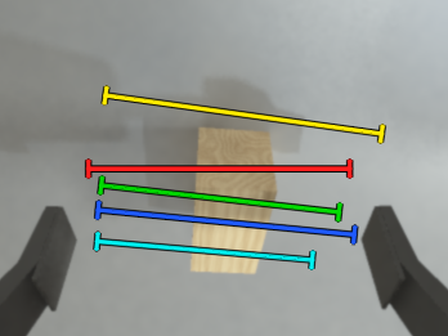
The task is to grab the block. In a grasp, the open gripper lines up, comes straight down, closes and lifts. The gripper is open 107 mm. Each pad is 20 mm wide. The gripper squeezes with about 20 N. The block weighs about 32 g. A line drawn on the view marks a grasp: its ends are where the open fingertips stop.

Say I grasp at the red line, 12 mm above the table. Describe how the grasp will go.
It's held firmly, and lifts cleanly.
